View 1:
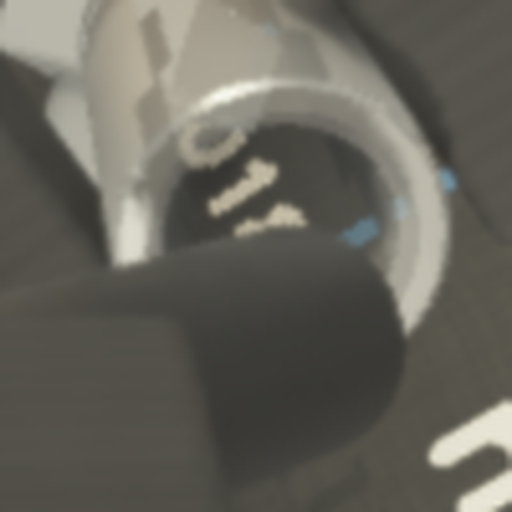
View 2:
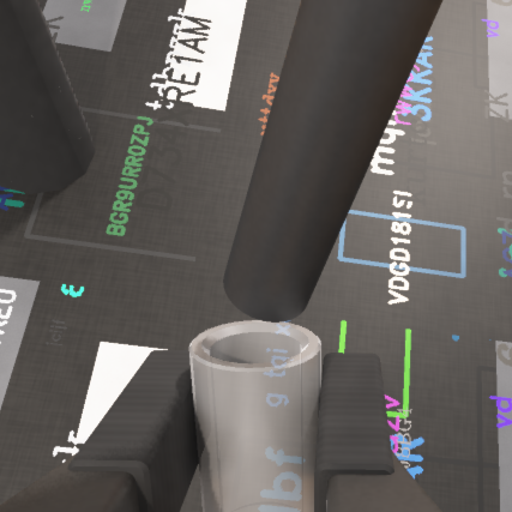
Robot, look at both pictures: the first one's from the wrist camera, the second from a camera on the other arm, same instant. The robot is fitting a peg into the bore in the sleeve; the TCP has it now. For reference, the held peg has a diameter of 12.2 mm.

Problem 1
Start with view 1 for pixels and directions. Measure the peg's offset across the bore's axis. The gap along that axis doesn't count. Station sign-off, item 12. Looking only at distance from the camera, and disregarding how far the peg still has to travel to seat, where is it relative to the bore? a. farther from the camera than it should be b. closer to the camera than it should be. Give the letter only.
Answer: a
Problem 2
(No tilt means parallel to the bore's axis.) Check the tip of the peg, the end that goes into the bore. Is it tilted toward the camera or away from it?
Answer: Away from it
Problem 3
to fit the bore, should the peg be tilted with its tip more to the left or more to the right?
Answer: left
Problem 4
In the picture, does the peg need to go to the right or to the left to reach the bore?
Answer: It needs to go to the right.
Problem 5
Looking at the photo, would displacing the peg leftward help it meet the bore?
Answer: No
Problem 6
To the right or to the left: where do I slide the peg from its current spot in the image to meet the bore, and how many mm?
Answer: To the right, 0.9 mm
